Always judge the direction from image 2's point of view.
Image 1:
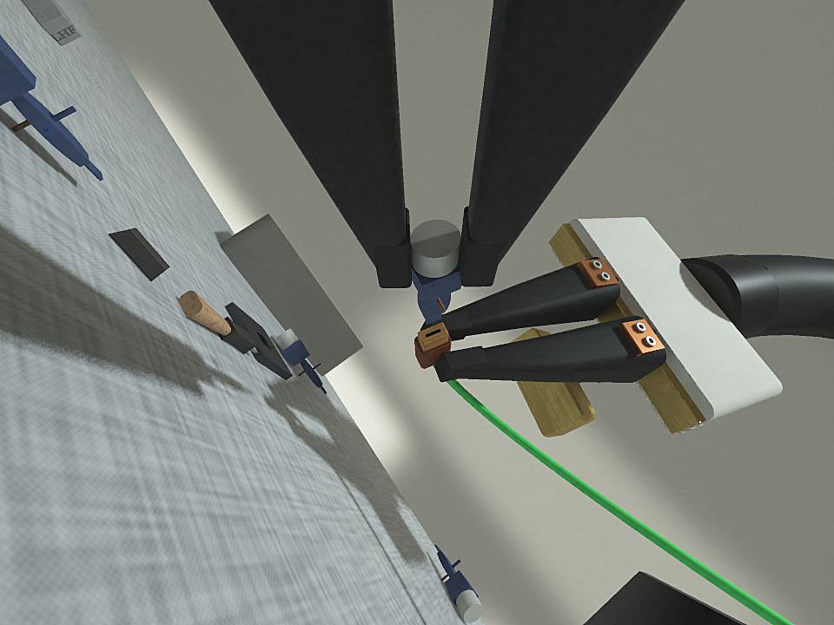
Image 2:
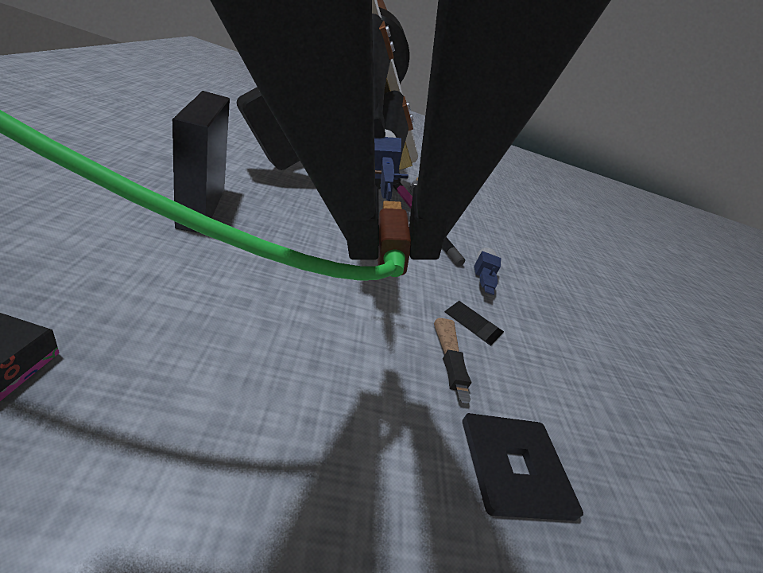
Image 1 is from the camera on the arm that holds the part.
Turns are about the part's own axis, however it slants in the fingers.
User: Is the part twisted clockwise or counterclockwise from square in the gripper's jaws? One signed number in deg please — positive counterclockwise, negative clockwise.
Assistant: -23
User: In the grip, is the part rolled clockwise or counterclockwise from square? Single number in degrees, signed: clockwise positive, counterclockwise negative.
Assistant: 23
